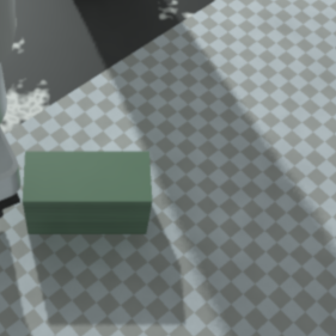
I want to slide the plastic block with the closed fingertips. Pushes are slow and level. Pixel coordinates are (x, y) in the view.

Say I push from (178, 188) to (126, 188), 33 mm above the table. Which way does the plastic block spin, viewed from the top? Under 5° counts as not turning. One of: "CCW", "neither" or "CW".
neither

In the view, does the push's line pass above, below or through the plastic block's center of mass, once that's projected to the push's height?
Through it

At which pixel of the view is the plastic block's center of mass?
(87, 193)

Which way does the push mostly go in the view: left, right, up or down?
left
